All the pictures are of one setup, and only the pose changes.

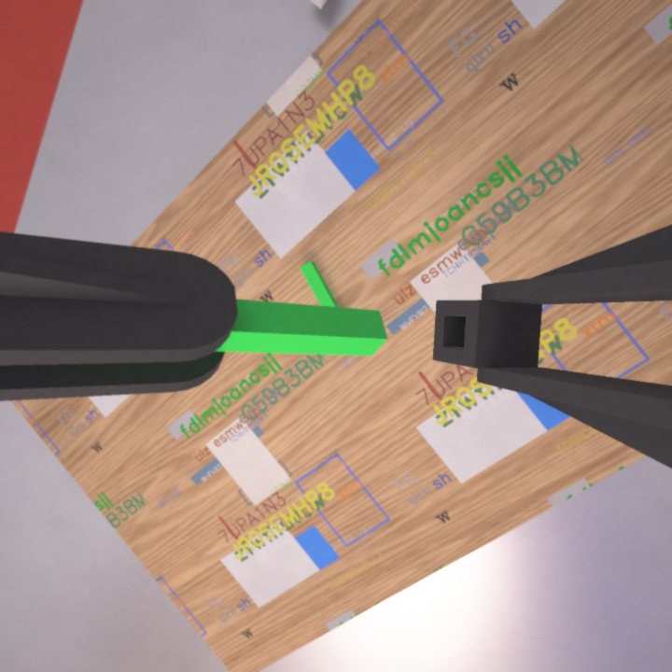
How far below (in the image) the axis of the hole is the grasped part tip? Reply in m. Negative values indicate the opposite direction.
0.0010
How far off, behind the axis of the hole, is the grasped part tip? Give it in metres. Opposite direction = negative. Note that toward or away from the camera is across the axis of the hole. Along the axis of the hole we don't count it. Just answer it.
-0.0037
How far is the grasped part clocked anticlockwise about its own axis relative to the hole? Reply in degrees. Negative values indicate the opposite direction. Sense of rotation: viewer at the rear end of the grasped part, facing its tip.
35.2
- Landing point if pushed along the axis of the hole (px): [462, 336]
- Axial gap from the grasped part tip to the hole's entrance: 0.0270 m

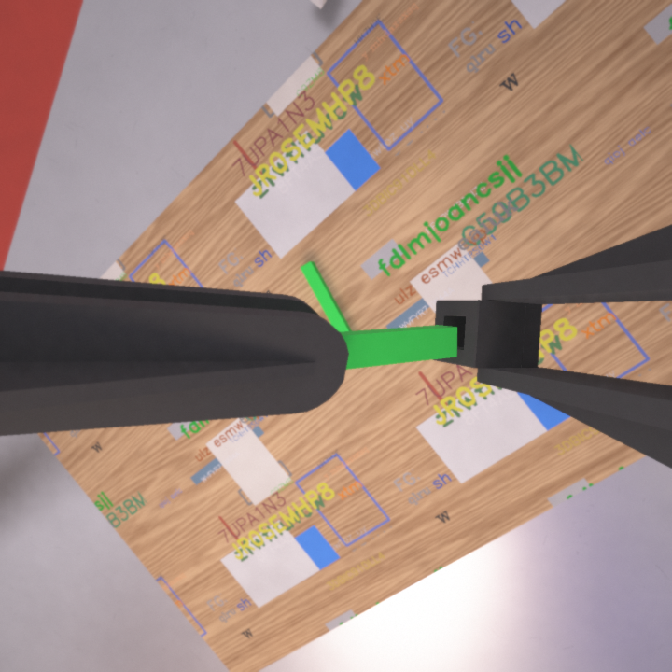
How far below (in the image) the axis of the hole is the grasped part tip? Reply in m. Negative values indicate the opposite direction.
0.0024
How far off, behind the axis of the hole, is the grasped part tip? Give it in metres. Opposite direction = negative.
0.0001
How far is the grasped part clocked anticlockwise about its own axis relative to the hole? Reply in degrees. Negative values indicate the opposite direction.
-1.4
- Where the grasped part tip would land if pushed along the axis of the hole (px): [452, 340]
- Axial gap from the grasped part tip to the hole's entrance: 0.0016 m

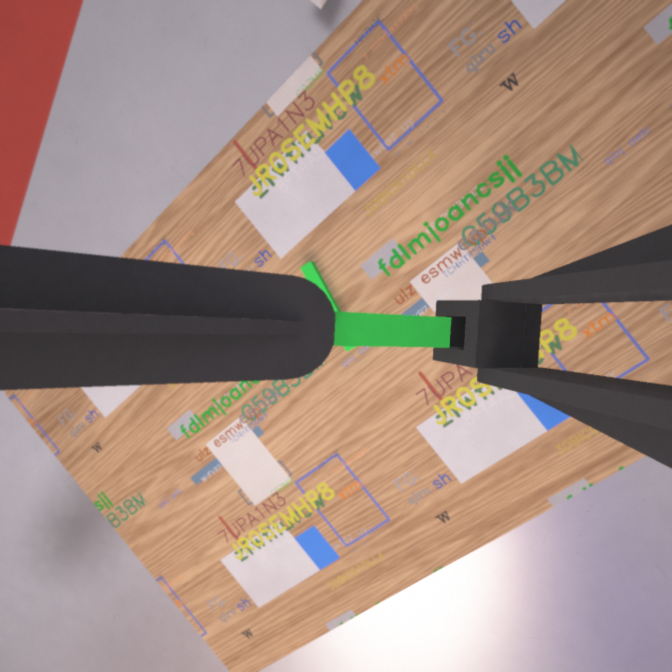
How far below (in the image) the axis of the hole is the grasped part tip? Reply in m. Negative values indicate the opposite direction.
0.0000
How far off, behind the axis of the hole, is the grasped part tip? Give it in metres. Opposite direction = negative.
0.0000
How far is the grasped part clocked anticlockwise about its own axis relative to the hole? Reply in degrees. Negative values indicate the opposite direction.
0.0
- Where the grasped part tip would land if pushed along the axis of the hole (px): [453, 332]
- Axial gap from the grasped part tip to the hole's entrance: 0.0040 m
